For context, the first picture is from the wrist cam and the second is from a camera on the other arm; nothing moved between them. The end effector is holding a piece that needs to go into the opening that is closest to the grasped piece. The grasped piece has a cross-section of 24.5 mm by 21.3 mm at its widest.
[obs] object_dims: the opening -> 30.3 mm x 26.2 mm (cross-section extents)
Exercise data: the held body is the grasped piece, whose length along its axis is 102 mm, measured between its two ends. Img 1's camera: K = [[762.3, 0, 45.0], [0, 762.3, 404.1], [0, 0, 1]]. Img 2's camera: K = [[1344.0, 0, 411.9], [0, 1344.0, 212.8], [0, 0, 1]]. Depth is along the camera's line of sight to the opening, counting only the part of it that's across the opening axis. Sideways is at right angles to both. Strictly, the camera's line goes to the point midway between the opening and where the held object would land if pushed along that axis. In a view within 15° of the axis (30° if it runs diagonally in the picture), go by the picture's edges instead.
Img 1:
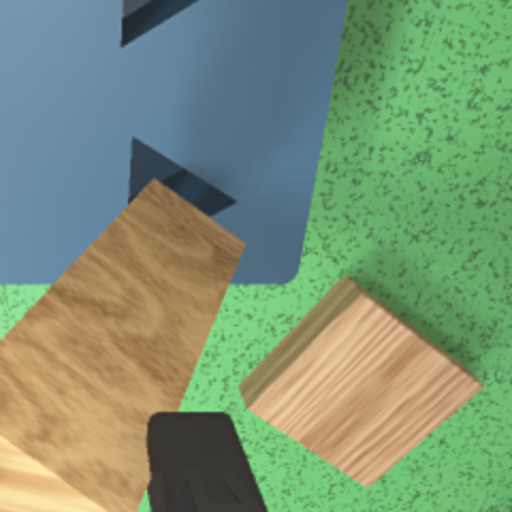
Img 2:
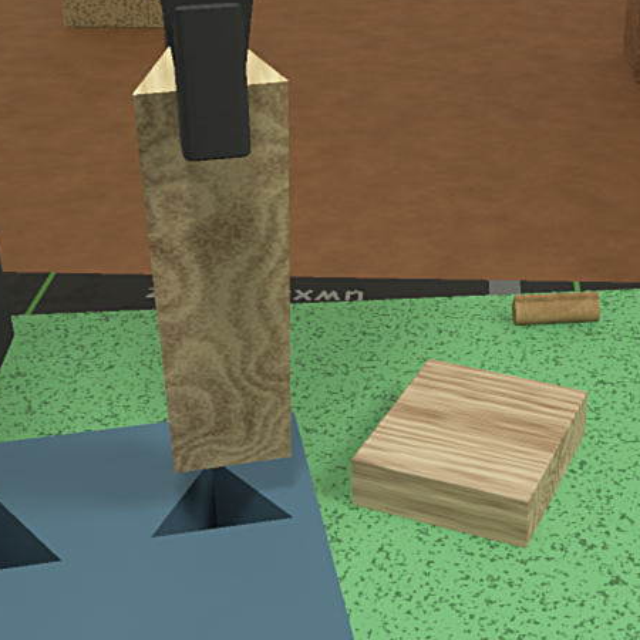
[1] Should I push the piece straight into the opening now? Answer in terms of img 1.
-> Not yet. Tilt the piece's rear end 17° right and 10° away from the camera, pivoting on its tip. Move the piece 4 mm towards the camera. Then slide it straight in.
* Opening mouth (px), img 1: (165, 201)
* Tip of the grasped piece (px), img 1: (181, 236)
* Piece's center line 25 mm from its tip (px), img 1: (156, 274)
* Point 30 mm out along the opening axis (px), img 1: (184, 244)
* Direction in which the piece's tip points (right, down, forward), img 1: [0.34, -0.48, 0.81]
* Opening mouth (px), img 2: (219, 503)
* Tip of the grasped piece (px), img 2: (229, 437)
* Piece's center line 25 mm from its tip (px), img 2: (224, 363)
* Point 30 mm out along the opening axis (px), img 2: (210, 385)
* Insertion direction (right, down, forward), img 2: [0.00, 0.91, 0.42]
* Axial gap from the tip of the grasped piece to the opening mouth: 15 mm
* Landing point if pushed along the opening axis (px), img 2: (233, 495)
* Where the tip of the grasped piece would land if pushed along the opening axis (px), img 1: (171, 215)

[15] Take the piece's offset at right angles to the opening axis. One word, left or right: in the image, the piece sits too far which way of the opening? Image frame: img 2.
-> right

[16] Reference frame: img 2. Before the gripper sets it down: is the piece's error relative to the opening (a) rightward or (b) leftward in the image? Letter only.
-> a
